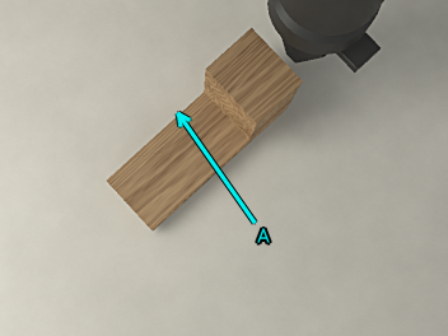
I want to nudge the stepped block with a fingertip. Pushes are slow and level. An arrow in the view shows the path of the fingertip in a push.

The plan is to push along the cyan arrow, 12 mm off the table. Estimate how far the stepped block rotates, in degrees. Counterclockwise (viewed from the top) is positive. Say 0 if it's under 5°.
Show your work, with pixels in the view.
The push goes from (254, 221) to (178, 114).
In the view, it goes mostly up.
The center of mass is at (222, 117).
The push's line passes left of the center of mass.
Pushing up, left of the center of mass, turns it clockwise.
Answer: -46
